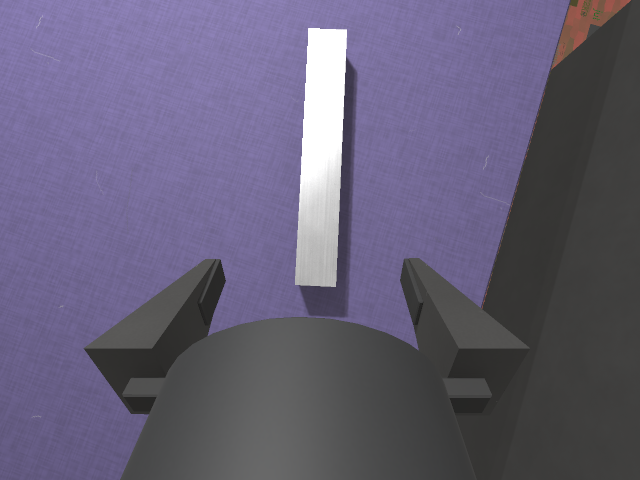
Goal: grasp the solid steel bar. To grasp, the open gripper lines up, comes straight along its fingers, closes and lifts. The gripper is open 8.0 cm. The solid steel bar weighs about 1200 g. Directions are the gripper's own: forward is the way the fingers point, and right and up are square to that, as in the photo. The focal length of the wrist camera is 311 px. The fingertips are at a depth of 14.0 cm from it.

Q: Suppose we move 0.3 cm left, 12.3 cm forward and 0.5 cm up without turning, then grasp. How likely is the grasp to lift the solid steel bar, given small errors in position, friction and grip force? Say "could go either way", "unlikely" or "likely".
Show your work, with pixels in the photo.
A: Open fingertips: (261, 160) and (365, 159)
Their height above the table: 1.6 cm
Way in: clear.
The fingers overlap it by 2.1 cm from their tips.
Width at the pads: 2.9 cm
Once gripped, the pads press on it head-on.
Weight: about 1200 g
Center of mass: (322, 159)
The pads can hold that.
Answer: likely
